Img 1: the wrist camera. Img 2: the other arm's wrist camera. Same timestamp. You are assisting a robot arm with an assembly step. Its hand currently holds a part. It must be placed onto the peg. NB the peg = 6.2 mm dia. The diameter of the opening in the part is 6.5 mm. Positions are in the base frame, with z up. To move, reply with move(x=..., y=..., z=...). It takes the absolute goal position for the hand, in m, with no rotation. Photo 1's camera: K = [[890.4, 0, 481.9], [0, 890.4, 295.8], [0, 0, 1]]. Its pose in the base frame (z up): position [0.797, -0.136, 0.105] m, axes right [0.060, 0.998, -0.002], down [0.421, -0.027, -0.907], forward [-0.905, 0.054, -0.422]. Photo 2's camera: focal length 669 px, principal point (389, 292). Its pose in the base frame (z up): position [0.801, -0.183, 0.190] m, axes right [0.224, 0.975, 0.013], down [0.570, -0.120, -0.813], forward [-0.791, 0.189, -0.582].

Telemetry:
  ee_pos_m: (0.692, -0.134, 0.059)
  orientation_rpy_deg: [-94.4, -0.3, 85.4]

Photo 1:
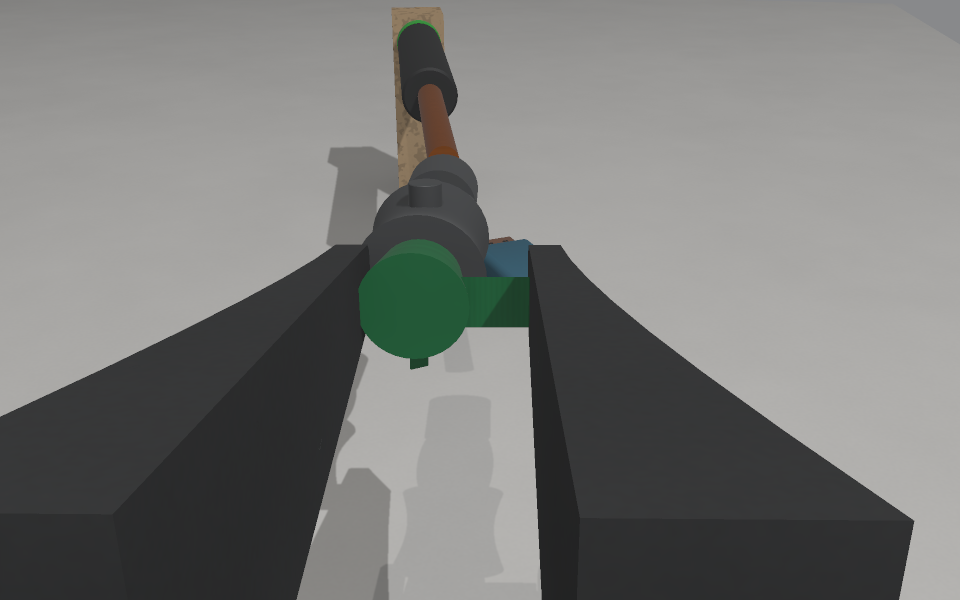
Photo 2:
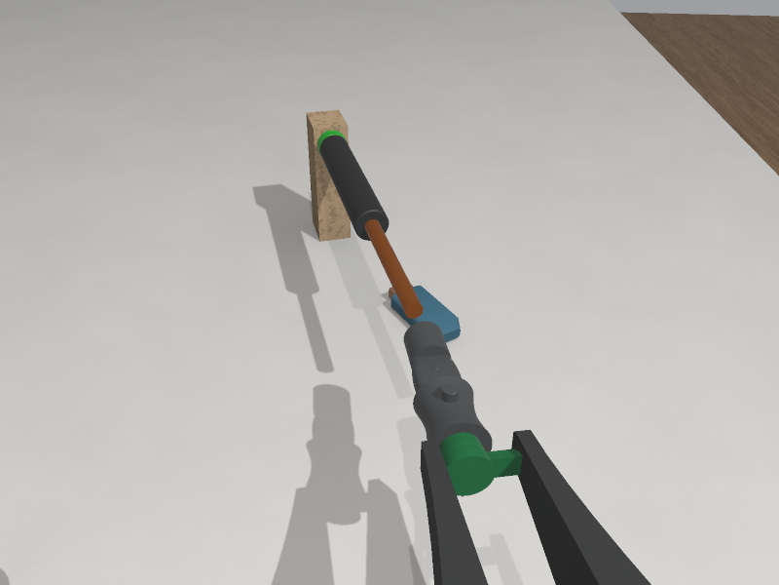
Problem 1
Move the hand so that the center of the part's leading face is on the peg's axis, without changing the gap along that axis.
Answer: move(x=0.692, y=-0.133, z=0.060)
